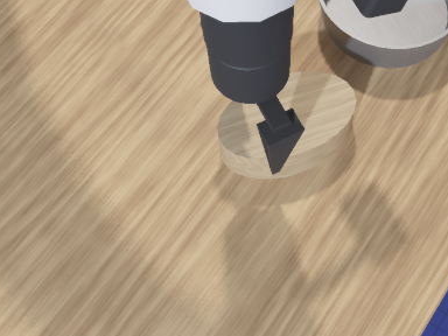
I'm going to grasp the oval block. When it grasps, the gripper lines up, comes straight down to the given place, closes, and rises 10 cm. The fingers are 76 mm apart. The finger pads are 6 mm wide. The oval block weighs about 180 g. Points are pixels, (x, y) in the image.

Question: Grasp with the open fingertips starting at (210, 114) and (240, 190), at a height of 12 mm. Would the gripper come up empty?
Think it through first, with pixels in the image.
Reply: Way in: clear.
The fingers overlap it by 29 mm from their tips.
They meet a corner or a slope.
That's too steep for friction to hold.
Answer: Yes
